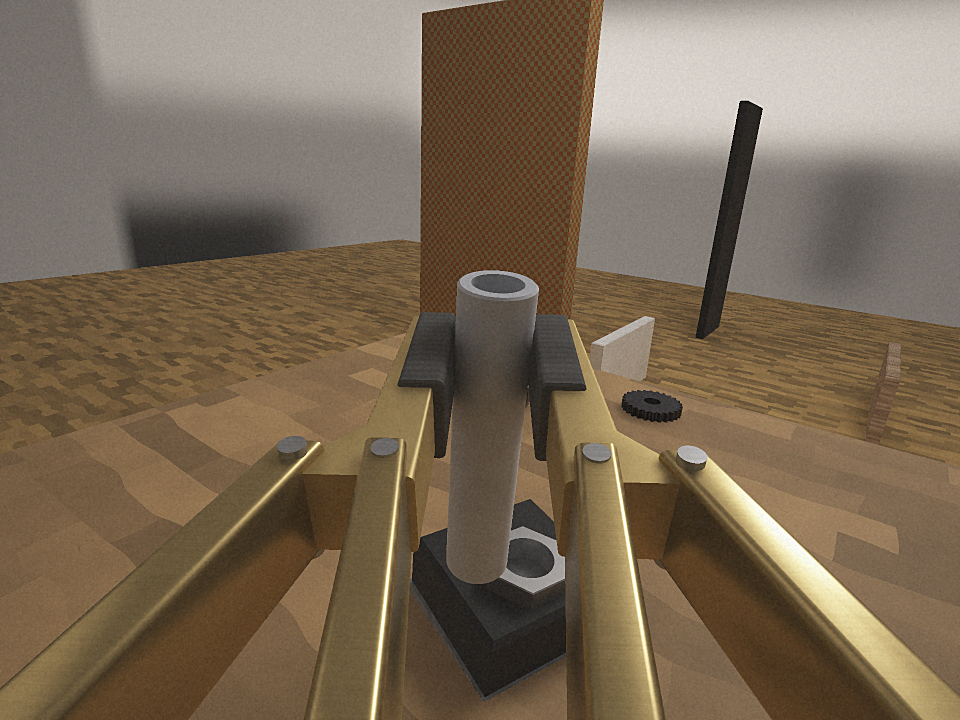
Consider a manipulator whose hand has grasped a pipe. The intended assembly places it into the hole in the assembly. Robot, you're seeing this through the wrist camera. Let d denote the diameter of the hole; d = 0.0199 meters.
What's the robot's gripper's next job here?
Tilt the pipe's tail end 5° away from the viewer, pivoting on its tip. Shift the pipe 17 mm to the right and 25 mm away from the viewer. Then slide it straight in.
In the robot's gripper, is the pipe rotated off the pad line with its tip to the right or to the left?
Left
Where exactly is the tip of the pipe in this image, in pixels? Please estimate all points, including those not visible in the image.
[476, 558]
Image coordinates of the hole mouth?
[527, 557]
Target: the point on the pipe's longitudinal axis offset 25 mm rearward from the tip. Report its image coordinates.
[481, 498]
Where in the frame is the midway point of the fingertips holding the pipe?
[492, 347]
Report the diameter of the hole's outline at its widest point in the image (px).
55
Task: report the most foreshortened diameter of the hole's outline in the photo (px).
39
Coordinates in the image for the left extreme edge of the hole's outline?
[500, 552]
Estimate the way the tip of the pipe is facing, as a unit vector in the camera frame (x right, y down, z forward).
[-0.06, 0.88, 0.48]
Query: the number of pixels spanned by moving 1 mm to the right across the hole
2.7
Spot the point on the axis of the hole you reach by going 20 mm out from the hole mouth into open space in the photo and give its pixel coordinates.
[534, 513]
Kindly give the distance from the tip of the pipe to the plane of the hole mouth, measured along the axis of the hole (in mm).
19
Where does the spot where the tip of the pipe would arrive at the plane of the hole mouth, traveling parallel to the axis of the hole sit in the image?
[471, 602]
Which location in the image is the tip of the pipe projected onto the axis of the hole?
[534, 516]
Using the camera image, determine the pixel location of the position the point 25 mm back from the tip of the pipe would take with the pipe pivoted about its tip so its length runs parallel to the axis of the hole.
[484, 494]
